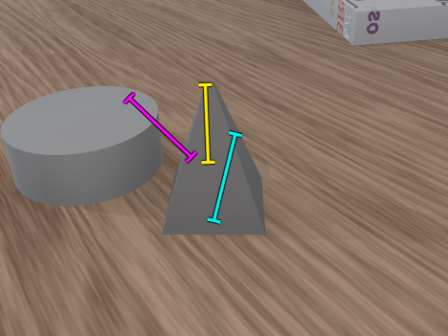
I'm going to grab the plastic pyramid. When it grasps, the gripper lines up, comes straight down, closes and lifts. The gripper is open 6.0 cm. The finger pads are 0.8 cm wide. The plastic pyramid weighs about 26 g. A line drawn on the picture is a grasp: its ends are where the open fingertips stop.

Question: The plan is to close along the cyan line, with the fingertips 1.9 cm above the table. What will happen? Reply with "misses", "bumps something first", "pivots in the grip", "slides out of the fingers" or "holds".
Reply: holds
